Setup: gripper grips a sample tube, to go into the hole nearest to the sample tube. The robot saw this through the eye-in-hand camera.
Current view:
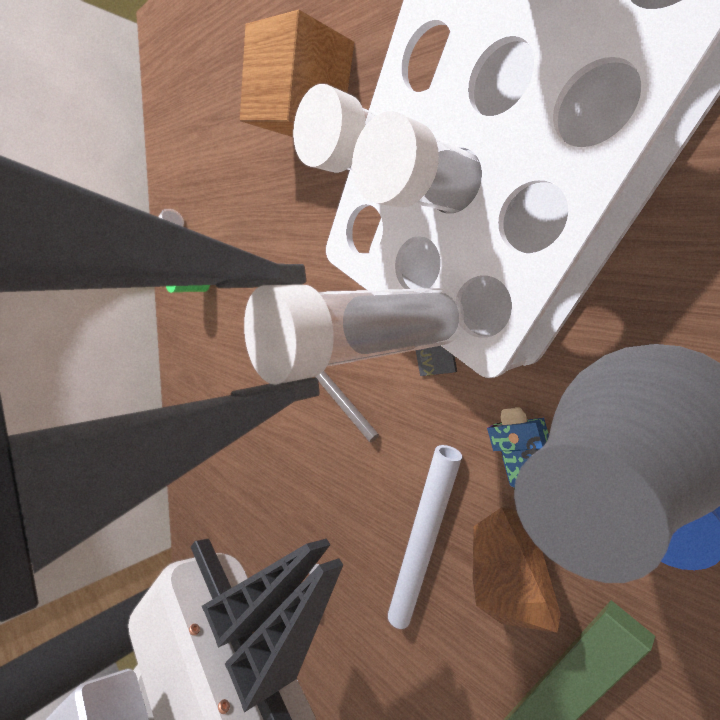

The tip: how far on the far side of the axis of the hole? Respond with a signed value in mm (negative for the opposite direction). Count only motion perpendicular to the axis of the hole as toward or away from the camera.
12.8

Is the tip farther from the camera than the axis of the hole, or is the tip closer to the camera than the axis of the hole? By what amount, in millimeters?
farther, 12.8 mm
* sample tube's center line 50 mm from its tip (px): x=349, y=326
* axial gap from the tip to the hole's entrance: 10.5 mm
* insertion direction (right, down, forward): [0.69, -0.14, 0.71]
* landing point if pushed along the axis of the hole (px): x=454, y=315
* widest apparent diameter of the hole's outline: 62 px
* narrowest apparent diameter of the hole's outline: 57 px
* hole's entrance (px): x=481, y=307

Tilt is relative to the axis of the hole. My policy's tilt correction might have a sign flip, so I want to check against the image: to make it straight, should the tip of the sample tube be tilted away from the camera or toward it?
The tip should be tilted away from the camera.

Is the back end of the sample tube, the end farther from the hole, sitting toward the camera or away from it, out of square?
Away from it
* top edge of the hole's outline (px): x=479, y=275
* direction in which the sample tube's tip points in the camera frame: [0.74, -0.14, 0.66]
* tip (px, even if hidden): x=441, y=316

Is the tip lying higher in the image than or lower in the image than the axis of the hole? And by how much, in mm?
lower, 2.2 mm

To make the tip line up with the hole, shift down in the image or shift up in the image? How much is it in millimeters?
up, 2.2 mm
